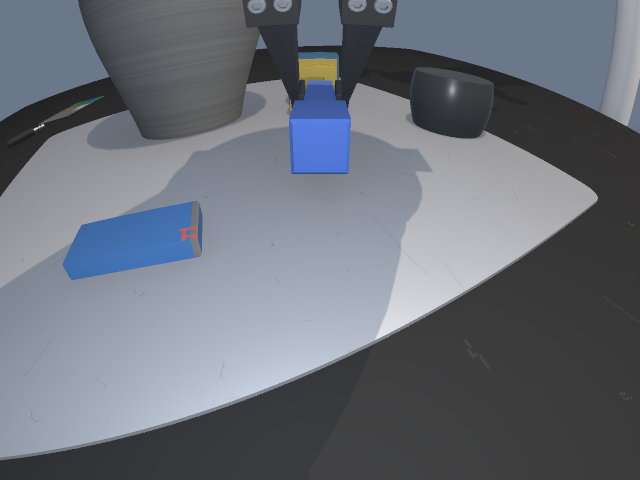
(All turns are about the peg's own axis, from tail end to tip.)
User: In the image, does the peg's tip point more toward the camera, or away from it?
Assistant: Away
